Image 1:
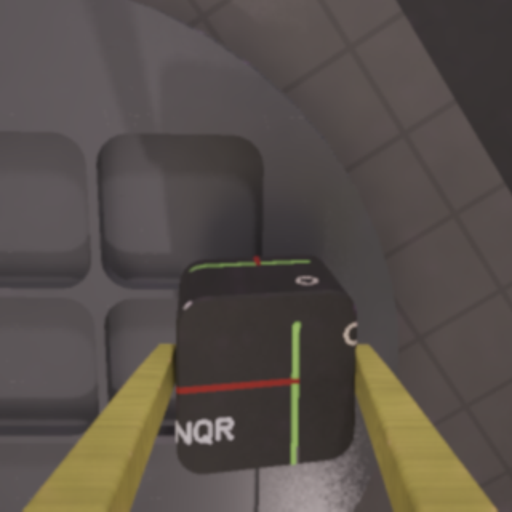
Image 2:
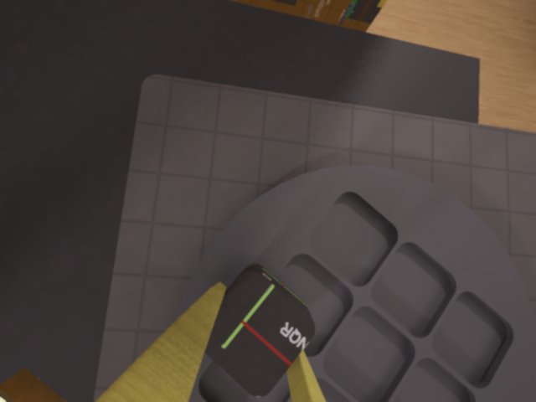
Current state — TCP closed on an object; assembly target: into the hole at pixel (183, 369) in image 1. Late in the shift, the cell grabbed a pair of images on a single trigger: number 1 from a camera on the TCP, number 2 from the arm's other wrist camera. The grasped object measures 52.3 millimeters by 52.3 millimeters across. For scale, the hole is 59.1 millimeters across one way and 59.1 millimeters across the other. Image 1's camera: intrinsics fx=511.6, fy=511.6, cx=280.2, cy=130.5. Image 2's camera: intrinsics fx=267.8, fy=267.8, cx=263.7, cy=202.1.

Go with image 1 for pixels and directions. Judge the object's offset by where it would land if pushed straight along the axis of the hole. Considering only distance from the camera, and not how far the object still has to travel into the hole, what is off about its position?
It is too close to the camera
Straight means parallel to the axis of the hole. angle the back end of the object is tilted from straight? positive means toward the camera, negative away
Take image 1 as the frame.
+8°
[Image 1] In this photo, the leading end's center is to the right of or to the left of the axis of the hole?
right
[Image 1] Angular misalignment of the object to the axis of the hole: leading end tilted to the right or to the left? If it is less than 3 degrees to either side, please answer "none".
left
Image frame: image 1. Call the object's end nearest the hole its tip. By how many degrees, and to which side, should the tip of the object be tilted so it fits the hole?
7° to the right
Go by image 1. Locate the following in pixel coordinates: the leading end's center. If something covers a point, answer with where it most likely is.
(255, 329)
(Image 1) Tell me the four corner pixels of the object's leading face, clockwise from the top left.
(181, 262), (326, 255), (323, 391), (182, 404)
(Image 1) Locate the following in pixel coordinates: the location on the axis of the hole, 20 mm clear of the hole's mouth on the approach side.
(174, 406)
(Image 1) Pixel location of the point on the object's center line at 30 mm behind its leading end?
(267, 375)
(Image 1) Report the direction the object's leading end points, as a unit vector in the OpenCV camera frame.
[-0.16, -0.07, 0.98]
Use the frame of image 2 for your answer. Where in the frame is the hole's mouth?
(306, 304)
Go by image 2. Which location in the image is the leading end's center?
(258, 313)
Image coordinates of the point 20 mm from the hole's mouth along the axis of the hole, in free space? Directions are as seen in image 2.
(315, 312)
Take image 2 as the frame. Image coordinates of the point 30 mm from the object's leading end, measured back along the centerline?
(254, 329)
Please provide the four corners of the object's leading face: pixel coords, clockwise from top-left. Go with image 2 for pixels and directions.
(253, 260), (311, 309), (263, 370), (206, 318)
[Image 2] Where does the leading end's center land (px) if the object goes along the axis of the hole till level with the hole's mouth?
(256, 308)
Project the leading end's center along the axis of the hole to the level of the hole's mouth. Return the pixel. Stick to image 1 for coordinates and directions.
(256, 310)
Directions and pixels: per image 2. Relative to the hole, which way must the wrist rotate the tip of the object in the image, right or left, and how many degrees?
Left, 11 degrees
